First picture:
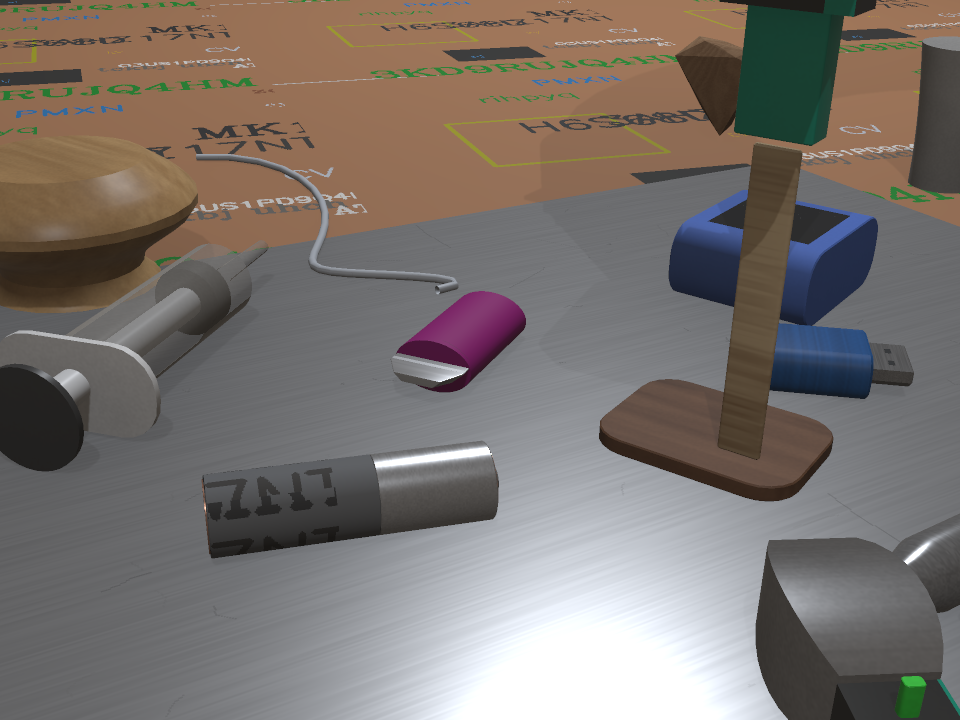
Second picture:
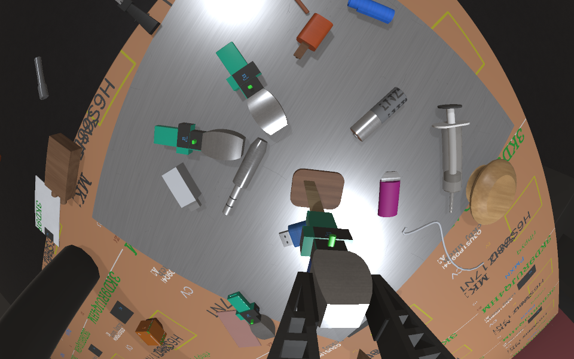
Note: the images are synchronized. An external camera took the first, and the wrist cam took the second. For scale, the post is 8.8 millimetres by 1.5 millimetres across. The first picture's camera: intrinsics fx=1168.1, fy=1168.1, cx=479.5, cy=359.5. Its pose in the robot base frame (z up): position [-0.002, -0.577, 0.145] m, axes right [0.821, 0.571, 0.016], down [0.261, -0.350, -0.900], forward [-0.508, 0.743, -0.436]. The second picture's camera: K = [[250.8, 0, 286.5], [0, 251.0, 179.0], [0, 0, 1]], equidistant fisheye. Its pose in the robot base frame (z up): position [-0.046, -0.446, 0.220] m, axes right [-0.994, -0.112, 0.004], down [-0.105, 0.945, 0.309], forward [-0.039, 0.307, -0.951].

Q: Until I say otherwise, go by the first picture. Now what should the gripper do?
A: It's lined up and straight, so guide it straight on.
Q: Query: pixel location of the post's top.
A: (778, 146)
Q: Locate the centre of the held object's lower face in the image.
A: (779, 135)
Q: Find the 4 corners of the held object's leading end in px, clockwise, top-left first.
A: (732, 132), (748, 124), (827, 138), (812, 146)
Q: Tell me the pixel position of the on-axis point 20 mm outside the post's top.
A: (793, 27)
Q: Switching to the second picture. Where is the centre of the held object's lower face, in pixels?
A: (318, 217)
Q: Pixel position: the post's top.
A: (318, 215)
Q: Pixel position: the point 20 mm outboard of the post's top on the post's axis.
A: (323, 233)
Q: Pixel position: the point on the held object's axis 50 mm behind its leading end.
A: (333, 273)
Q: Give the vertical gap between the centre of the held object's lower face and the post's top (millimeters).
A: 1.9 mm
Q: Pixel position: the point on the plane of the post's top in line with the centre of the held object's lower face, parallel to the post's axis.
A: (318, 215)
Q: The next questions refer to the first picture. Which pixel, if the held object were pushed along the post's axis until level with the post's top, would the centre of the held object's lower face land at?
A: (778, 146)
